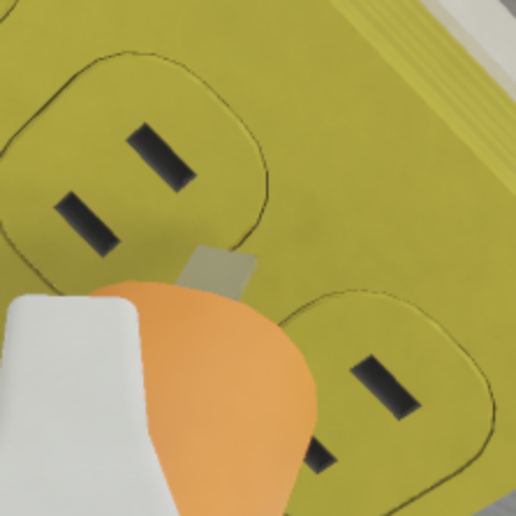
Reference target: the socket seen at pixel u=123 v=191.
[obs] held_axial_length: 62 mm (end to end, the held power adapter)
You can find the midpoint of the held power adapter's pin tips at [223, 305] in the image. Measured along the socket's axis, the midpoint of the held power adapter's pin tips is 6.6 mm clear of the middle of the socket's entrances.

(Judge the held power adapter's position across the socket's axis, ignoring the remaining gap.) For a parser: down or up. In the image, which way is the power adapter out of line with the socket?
down
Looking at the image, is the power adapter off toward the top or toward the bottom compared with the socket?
It's off toward the bottom of the image.
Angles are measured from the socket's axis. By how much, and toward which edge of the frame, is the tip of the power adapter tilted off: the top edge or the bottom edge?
3° toward the top edge
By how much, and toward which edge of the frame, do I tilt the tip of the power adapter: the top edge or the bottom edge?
3° toward the bottom edge
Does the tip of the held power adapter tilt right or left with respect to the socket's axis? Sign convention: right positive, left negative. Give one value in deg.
1
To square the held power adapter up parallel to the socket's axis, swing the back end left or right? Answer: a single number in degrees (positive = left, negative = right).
-1
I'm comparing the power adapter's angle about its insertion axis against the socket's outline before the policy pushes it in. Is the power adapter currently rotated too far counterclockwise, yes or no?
Yes.
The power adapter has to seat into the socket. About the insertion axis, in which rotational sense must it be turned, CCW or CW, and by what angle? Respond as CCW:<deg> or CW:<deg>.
CW:40
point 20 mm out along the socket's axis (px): [63, 270]
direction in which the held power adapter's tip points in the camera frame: [0.36, -0.46, 0.81]
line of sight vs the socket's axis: 29 deg
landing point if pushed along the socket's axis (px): [237, 278]
